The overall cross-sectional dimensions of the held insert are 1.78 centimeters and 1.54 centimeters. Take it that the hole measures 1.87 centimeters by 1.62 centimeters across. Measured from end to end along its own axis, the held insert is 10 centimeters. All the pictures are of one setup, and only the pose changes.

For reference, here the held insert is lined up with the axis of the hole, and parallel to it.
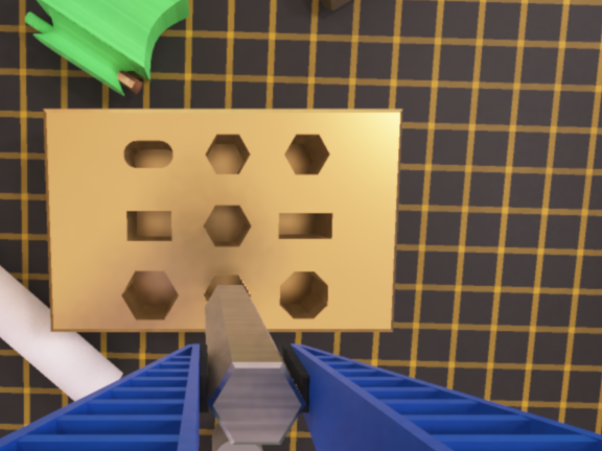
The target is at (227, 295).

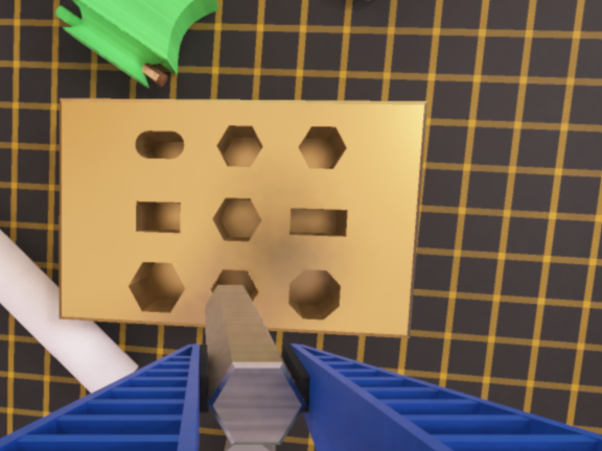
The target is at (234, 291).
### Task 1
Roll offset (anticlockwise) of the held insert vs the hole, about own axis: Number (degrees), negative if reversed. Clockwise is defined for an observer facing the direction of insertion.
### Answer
1.7
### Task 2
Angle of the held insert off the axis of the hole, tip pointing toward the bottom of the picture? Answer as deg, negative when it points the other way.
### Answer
-0.7
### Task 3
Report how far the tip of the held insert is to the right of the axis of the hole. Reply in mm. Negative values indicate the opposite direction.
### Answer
0
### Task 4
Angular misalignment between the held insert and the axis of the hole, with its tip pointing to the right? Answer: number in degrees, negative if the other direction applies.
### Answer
-6.8
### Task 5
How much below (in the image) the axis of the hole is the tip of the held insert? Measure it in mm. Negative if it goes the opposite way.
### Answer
3
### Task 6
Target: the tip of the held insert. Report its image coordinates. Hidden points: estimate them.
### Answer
(229, 306)
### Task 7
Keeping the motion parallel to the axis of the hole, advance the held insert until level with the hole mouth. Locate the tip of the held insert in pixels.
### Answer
(233, 298)

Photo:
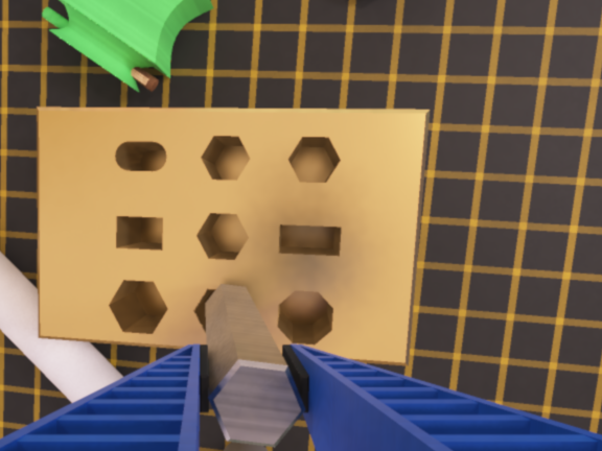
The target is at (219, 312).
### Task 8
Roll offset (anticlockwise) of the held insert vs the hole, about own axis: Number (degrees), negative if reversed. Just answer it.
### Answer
-5.5
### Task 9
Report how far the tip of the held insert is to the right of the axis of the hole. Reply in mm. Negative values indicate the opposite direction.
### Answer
4
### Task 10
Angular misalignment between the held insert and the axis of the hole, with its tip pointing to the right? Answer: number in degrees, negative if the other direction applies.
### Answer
-9.4
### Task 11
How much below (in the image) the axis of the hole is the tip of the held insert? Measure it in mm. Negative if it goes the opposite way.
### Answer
-3
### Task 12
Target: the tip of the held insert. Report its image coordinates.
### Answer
(230, 306)
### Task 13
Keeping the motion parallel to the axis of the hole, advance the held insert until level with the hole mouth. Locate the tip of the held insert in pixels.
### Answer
(231, 304)

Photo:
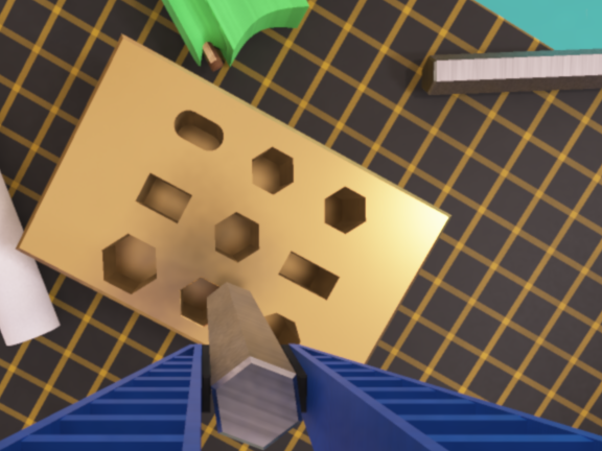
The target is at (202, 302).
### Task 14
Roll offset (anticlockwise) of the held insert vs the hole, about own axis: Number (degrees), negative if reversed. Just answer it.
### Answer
6.6
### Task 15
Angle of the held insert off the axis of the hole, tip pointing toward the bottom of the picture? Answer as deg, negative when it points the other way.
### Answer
-0.8
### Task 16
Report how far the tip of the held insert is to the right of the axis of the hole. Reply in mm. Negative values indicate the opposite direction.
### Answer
10
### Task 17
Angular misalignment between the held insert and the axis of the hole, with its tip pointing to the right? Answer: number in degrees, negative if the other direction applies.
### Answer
0.7
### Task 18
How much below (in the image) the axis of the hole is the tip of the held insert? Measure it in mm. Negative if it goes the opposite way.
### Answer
0
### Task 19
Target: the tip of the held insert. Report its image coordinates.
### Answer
(230, 306)
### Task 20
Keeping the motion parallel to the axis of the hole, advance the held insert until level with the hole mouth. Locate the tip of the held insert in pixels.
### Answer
(228, 301)

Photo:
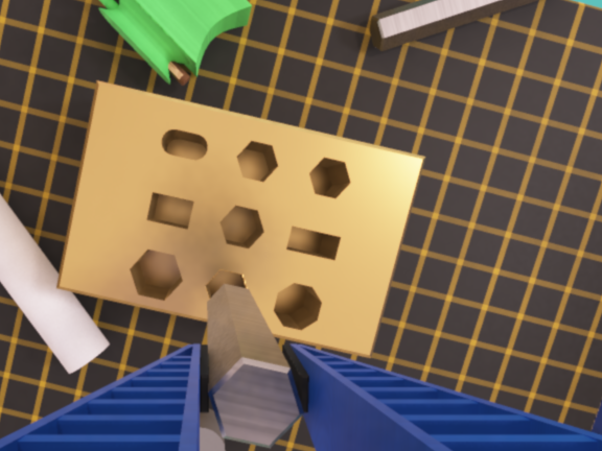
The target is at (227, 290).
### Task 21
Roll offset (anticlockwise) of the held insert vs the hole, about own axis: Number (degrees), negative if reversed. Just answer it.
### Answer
0.0
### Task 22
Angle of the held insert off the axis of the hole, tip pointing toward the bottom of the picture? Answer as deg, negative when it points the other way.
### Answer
0.1
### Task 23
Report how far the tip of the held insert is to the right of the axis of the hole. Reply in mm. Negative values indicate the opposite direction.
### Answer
0
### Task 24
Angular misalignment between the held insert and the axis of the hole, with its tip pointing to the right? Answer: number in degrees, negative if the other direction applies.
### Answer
0.3
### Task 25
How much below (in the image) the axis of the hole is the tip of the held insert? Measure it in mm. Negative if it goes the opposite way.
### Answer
0
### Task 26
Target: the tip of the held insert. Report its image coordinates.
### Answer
(231, 306)
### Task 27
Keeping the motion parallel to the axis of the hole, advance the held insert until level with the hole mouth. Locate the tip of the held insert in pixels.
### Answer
(227, 291)

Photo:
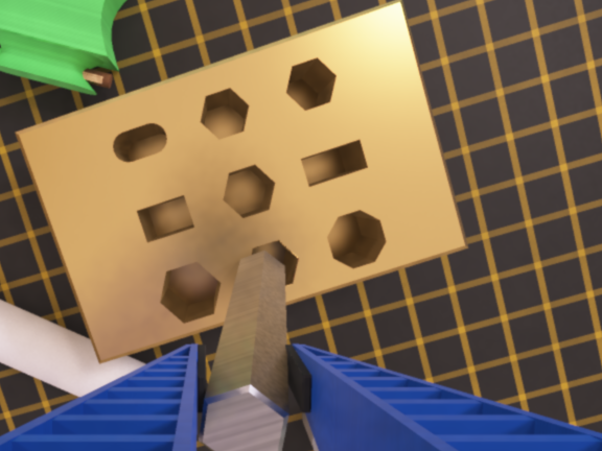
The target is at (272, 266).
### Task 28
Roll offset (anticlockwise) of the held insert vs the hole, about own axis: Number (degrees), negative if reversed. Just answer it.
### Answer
4.0
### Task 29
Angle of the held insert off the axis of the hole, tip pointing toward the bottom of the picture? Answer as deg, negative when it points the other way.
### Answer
-8.7
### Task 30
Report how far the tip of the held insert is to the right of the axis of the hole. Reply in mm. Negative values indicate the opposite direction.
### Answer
-4
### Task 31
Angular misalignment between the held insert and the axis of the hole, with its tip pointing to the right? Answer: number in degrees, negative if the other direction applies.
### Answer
6.2
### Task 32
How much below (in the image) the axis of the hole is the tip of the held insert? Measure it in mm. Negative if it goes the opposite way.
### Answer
2
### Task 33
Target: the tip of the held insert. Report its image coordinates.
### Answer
(260, 273)
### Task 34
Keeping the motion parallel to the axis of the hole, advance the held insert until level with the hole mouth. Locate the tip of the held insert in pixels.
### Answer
(260, 273)

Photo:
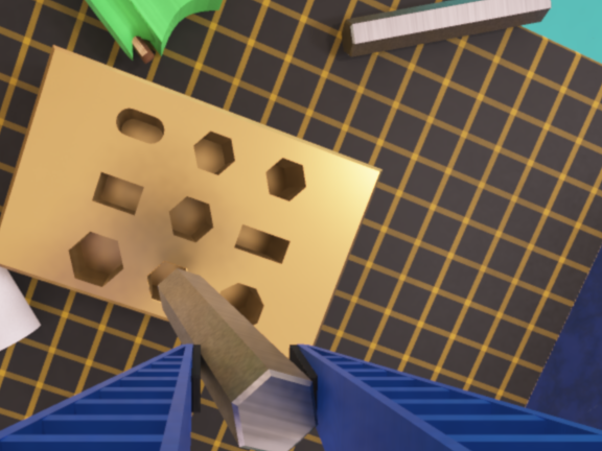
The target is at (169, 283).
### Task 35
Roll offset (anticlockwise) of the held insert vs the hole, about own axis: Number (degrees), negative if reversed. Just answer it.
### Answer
0.1
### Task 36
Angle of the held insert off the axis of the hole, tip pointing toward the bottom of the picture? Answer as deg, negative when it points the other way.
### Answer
-2.8
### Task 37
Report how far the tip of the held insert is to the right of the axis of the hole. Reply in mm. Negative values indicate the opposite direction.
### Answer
4
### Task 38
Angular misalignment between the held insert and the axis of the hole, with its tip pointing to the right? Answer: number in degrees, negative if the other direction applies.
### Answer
-7.6
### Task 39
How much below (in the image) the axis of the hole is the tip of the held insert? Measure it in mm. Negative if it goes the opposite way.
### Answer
-2
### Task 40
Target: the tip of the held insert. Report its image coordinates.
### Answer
(181, 292)
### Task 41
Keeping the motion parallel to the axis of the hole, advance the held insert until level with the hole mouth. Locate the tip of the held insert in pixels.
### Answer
(178, 278)

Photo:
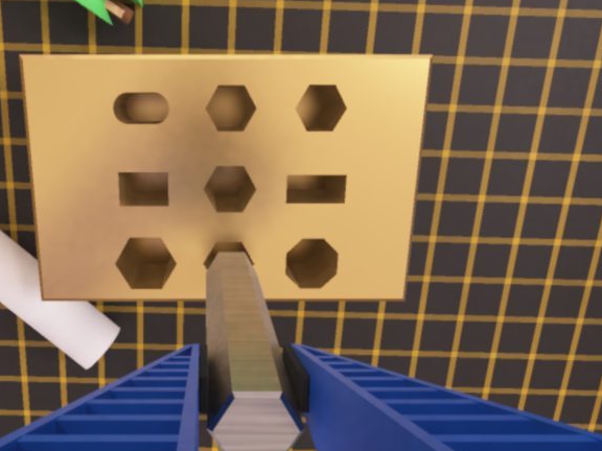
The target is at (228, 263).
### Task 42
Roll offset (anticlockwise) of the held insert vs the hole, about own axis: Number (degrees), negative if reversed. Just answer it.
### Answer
0.0
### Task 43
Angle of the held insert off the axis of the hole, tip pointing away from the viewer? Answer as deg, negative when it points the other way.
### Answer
0.2
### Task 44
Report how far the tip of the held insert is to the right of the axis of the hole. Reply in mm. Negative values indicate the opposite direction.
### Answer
0
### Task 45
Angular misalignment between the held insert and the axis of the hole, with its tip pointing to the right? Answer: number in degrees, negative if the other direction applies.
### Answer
0.2
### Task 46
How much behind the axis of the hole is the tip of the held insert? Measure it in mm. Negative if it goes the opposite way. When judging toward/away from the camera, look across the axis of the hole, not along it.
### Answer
0
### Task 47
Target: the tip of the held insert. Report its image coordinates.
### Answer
(231, 272)
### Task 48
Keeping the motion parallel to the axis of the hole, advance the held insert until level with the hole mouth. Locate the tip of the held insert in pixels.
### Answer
(229, 263)
